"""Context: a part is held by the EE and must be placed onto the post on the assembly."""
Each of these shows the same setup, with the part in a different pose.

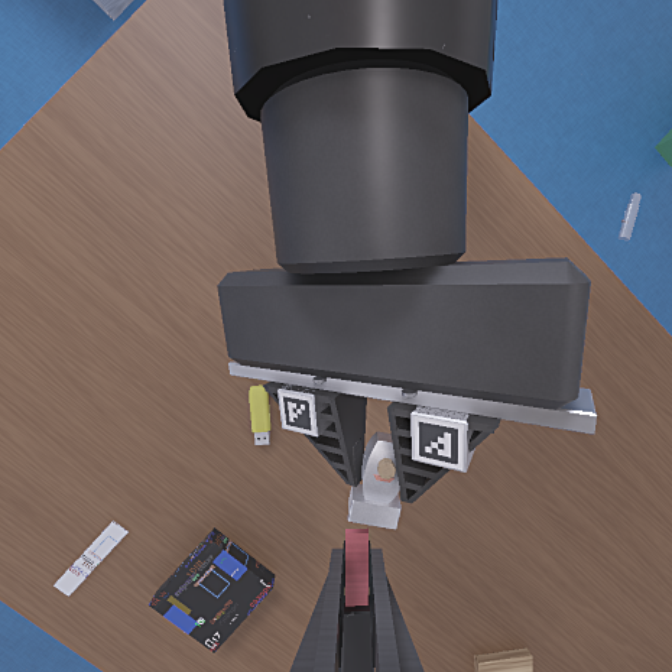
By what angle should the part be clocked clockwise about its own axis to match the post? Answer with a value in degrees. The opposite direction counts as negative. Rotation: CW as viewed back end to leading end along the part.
-1
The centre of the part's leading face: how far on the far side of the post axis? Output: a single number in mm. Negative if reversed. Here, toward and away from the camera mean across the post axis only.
-3
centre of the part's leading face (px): x=371, y=515
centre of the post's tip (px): x=357, y=530
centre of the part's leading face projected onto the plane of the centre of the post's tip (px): x=371, y=535

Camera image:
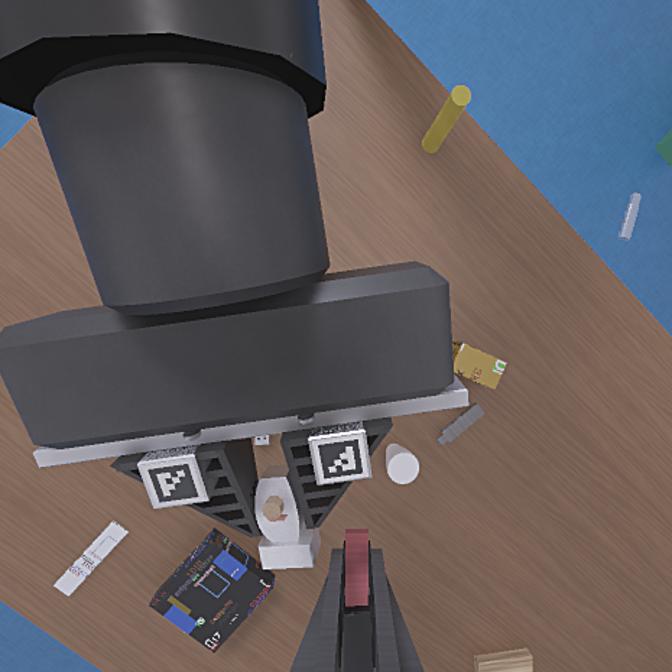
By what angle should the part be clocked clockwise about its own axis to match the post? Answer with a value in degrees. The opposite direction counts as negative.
-7
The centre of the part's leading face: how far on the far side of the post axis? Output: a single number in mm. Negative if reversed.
-14
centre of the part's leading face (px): x=292, y=555
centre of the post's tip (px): x=357, y=530
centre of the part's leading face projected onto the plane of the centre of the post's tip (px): x=293, y=560

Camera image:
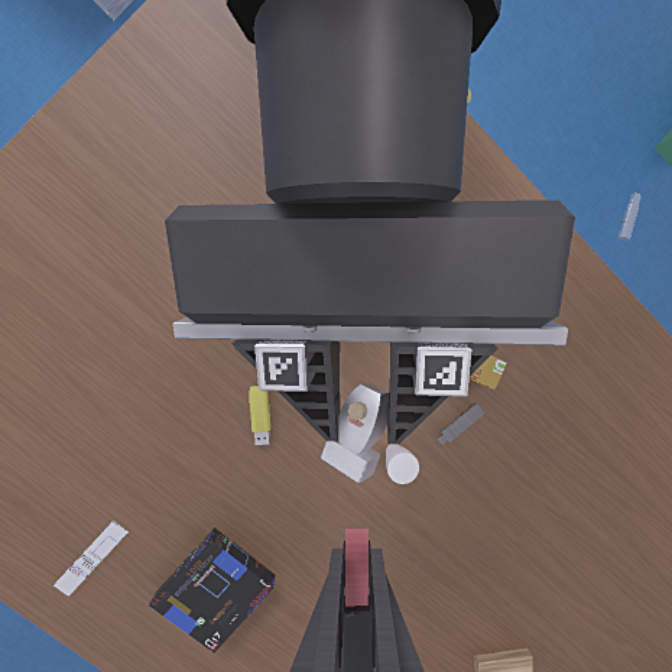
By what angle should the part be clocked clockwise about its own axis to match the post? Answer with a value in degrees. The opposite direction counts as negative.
-33
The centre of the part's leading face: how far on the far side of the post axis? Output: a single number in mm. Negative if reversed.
0
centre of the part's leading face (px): x=346, y=466
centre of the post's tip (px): x=357, y=530
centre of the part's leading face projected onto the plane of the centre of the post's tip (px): x=346, y=531

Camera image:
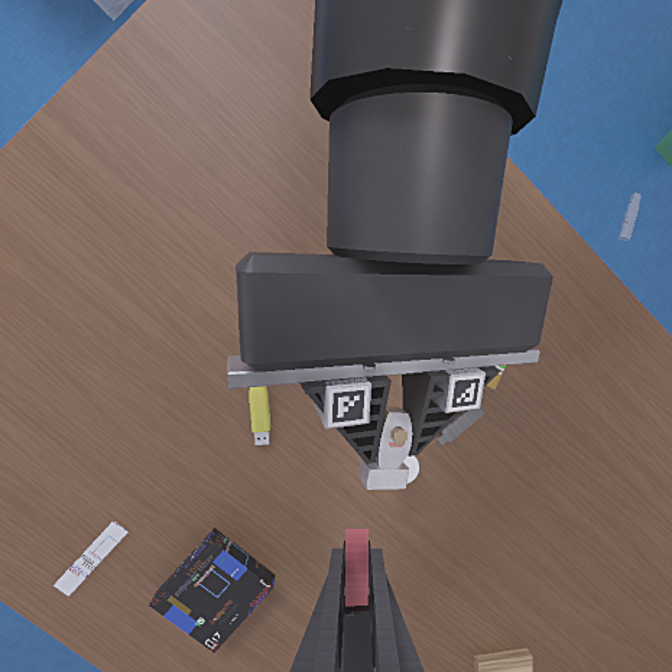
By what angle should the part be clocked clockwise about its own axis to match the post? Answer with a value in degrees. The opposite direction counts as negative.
17
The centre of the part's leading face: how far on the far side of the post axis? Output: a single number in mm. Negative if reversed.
15
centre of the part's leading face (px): x=381, y=482
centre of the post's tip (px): x=357, y=530
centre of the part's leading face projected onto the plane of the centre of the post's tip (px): x=380, y=508

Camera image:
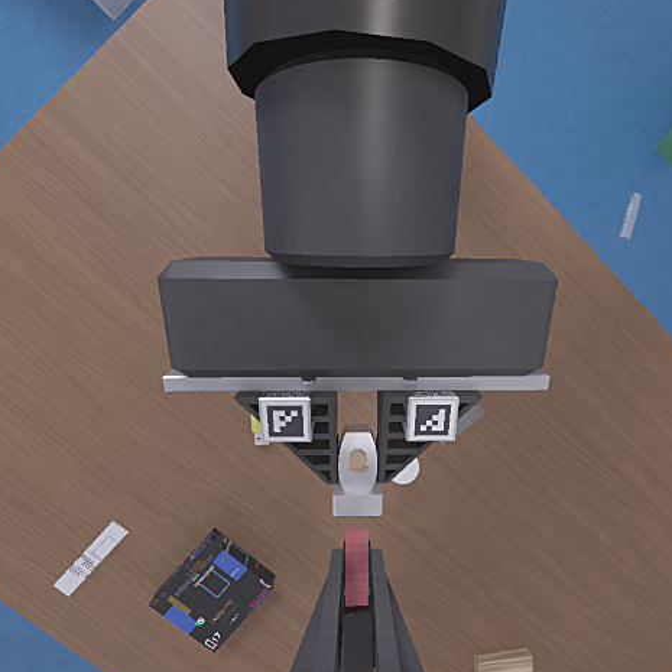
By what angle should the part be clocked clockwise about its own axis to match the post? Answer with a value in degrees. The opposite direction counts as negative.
0
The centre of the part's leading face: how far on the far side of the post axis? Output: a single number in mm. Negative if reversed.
0
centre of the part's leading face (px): x=357, y=506
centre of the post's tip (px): x=357, y=530
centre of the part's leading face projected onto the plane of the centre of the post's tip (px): x=357, y=530

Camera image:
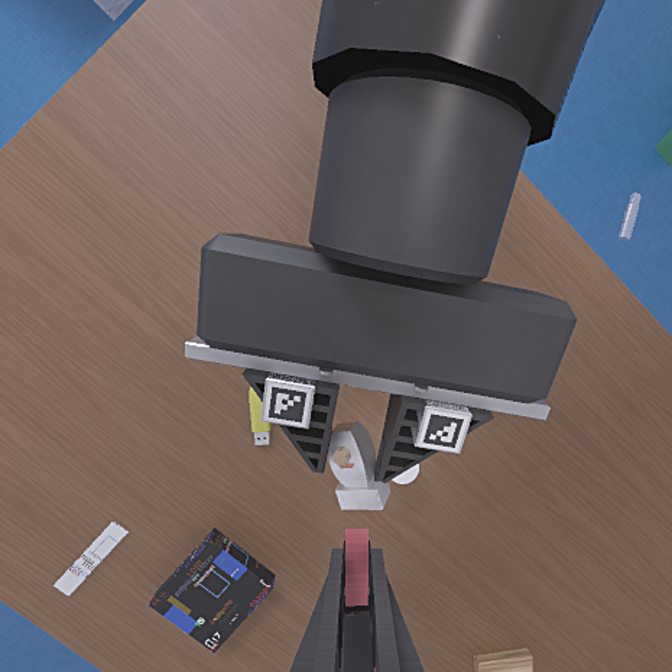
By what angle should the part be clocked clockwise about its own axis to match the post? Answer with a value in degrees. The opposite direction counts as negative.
-24
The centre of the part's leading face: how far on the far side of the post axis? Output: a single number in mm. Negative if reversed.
5
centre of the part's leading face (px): x=366, y=500
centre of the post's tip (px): x=357, y=530
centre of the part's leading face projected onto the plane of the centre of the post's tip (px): x=365, y=523

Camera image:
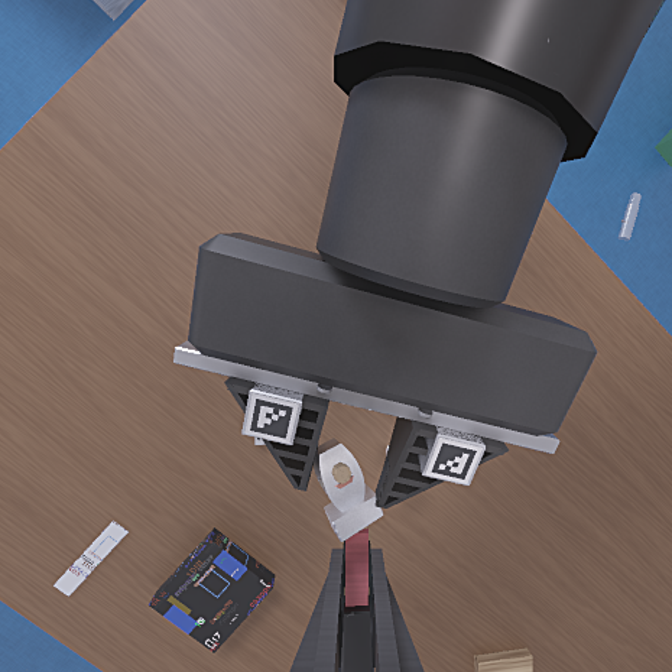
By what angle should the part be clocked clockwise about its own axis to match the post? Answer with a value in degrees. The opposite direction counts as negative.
22
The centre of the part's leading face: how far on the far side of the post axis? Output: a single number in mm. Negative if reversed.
-4
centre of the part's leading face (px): x=357, y=521
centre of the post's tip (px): x=357, y=530
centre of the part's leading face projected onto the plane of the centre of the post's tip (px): x=357, y=538

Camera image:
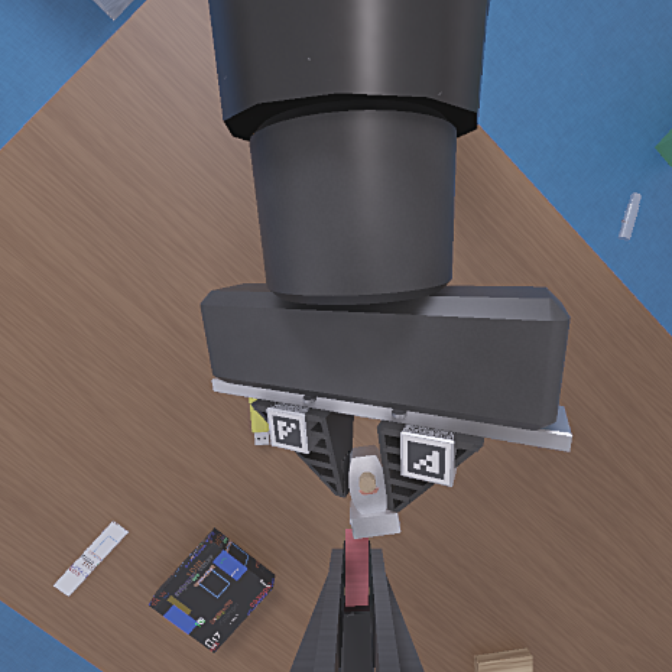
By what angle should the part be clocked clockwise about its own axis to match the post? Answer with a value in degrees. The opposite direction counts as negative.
-2
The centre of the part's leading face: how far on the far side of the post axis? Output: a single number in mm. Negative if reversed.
1
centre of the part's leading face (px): x=376, y=525
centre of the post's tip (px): x=357, y=530
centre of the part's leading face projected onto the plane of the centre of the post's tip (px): x=376, y=529
